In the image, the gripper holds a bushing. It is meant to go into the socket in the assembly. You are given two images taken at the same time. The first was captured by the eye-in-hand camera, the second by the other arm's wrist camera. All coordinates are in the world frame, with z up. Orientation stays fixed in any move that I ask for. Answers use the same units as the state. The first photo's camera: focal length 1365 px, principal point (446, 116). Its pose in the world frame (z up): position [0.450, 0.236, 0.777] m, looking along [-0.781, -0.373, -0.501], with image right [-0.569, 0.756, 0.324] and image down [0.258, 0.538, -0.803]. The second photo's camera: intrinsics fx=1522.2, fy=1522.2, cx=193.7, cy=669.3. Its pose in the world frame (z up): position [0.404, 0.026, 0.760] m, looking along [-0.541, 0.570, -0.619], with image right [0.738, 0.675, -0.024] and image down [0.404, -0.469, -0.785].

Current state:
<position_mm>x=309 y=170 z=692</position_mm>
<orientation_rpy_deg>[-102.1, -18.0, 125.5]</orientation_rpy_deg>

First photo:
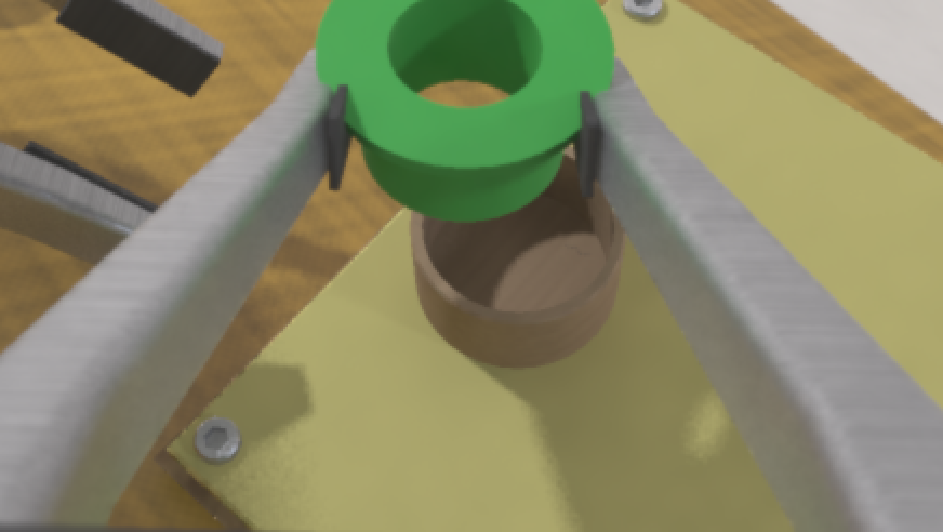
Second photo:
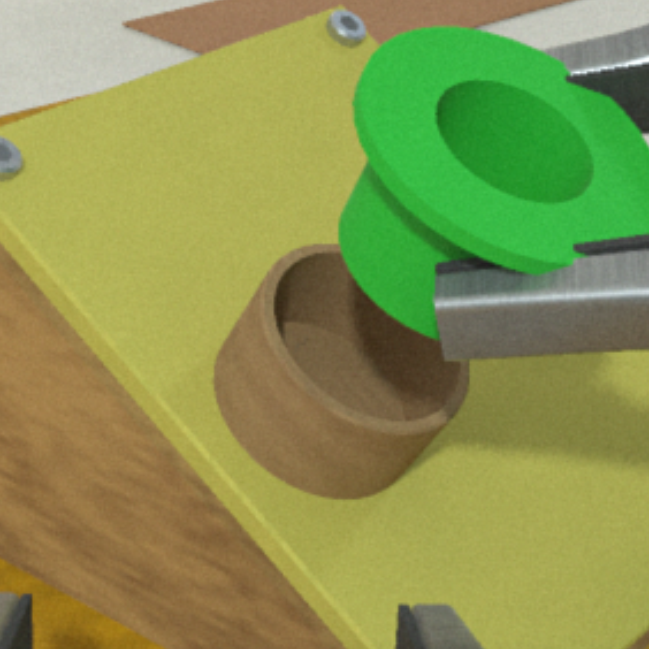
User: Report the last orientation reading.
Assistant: [-102.1, -18.0, 125.5]
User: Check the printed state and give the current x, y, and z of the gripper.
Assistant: x=309 y=170 z=692
